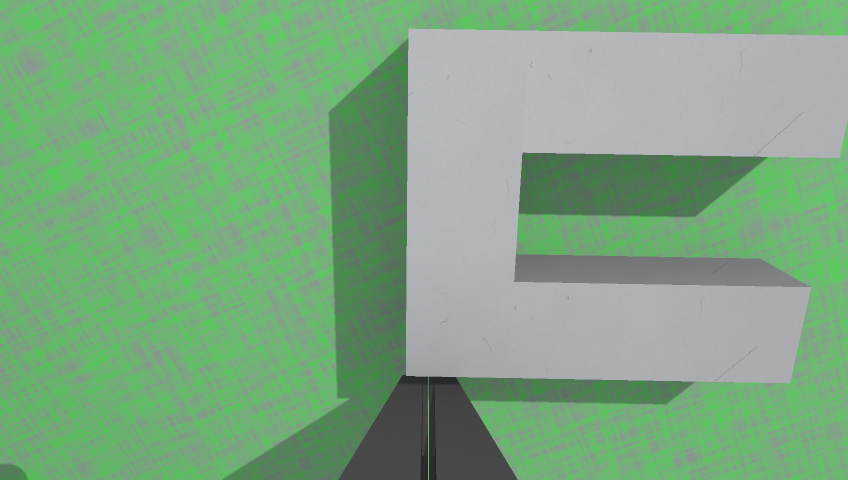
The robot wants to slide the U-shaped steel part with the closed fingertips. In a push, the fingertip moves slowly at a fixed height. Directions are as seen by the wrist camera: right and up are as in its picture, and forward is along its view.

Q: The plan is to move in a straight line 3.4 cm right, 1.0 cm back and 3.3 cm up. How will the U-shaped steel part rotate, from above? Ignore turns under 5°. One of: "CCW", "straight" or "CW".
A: straight

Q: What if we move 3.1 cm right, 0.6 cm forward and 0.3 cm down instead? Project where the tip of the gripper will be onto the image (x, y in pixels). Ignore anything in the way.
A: (547, 397)
